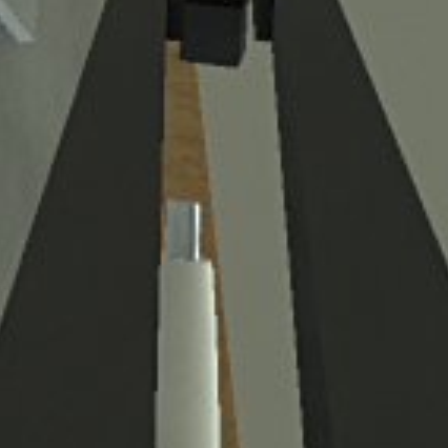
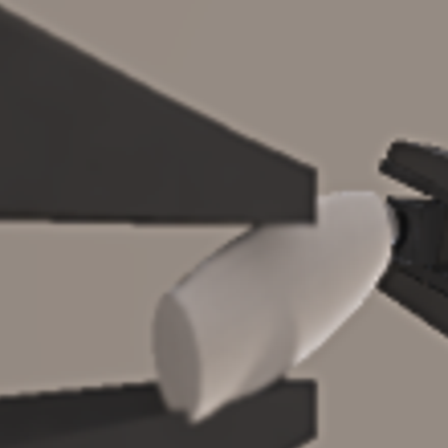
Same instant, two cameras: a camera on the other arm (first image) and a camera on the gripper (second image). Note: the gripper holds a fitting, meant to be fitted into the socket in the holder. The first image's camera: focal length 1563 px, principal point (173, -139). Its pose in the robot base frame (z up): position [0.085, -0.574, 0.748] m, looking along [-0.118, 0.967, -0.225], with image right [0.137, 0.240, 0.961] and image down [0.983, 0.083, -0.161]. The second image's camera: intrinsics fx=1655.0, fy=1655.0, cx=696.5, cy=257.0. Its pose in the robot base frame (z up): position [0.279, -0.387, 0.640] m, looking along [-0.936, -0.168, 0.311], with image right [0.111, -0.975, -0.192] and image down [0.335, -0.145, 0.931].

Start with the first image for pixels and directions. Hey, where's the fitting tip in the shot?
(183, 201)
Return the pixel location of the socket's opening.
(212, 58)
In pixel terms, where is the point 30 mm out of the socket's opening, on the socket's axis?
(201, 272)
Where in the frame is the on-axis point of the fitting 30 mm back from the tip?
(177, 438)
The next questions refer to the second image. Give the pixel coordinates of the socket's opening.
(398, 230)
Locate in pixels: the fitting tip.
(387, 223)
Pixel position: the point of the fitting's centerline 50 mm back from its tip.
(286, 289)
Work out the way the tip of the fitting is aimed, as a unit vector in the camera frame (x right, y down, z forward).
[-0.02, -0.12, 0.99]
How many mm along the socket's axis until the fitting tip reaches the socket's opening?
17.3 mm
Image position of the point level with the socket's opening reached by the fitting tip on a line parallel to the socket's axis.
(440, 224)
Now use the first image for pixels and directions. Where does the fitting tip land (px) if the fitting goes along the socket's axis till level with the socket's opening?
(189, 72)
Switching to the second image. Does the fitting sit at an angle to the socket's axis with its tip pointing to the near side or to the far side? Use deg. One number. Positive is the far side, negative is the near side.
12.1
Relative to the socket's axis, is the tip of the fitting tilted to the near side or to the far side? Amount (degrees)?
Far side, 12.1°
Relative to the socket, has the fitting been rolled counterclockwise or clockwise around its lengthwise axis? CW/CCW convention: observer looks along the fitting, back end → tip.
Counterclockwise
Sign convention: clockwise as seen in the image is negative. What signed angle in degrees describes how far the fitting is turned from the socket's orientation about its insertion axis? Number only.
18.2
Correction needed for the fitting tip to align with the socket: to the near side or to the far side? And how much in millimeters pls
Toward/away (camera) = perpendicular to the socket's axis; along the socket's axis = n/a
Far side, 5.3 mm
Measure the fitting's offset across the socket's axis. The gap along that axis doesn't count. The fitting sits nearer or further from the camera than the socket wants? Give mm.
Nearer, 5.3 mm.
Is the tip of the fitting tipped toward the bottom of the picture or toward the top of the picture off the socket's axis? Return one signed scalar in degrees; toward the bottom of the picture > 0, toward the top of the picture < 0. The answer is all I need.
-6.2
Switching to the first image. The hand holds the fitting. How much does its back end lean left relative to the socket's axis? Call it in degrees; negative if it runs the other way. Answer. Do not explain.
-1.2
